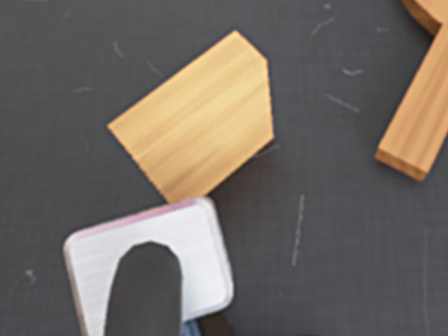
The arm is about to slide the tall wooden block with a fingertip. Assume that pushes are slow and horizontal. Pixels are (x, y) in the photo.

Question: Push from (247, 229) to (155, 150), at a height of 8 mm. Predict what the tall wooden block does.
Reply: It slides, and turns clockwise by about 60° (seen from above).
